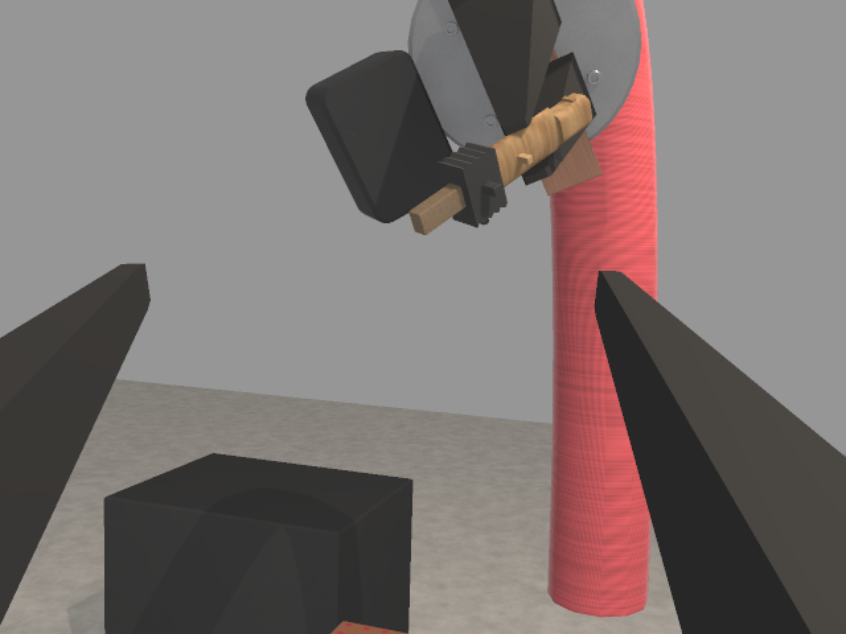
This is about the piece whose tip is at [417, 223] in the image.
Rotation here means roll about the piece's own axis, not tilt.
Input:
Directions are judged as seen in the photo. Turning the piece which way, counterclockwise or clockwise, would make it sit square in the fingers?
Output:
counterclockwise
